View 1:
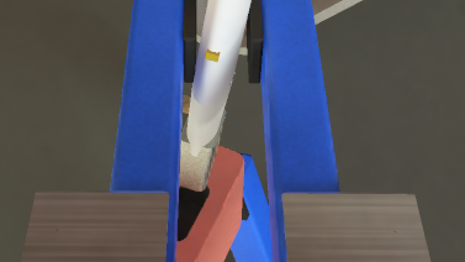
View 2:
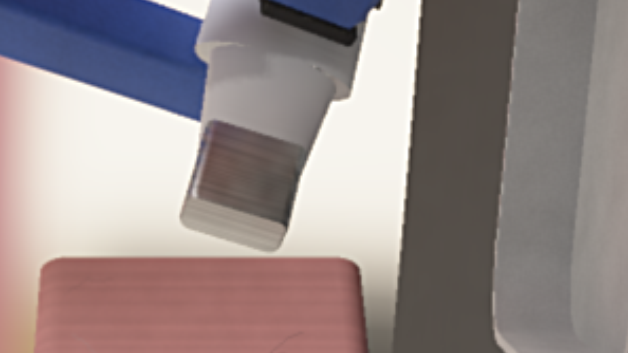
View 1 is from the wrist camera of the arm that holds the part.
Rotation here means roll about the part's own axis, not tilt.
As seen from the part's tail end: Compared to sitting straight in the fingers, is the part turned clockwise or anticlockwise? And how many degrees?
clockwise, 12.7°
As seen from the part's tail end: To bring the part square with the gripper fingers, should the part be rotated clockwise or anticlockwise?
anticlockwise
